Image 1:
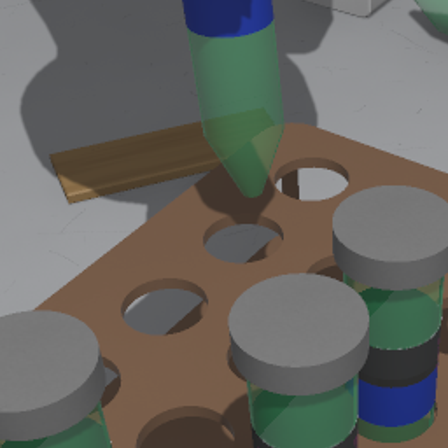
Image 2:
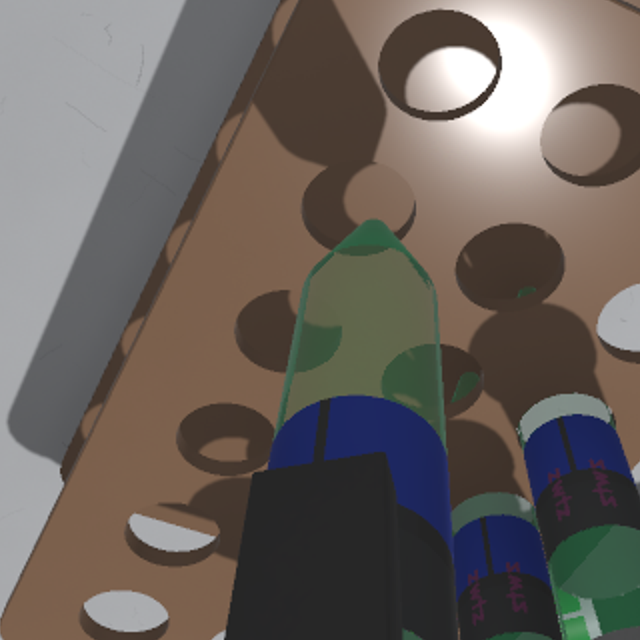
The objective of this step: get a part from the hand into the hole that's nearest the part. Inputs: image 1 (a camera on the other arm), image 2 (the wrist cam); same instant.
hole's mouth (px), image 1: [243, 237]
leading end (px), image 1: [252, 192]
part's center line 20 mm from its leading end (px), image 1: [242, 116]
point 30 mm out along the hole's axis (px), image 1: [233, 131]
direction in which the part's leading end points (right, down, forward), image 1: [0.03, 0.74, 0.67]
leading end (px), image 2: [373, 231]
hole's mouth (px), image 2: [358, 209]
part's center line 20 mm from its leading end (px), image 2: [368, 318]
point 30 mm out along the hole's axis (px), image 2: [358, 342]
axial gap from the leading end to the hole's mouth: 0.0111 m
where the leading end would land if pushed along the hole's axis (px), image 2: [372, 190]
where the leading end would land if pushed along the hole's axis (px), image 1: [255, 229]
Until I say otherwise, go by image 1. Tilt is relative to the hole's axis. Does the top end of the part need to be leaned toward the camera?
Yes
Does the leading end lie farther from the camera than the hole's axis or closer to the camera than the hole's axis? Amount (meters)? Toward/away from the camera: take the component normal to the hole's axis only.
0.0031 m farther
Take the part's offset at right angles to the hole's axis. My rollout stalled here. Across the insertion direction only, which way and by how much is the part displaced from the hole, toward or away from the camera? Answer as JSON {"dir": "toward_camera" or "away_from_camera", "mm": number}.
{"dir": "away_from_camera", "mm": 3.1}
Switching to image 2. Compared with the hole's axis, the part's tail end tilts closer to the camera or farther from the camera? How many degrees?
4 degrees closer
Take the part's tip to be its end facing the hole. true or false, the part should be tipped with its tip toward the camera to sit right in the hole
true
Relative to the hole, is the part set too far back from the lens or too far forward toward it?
Too far forward toward the lens, 3.8 mm.
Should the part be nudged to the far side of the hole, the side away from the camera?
Yes
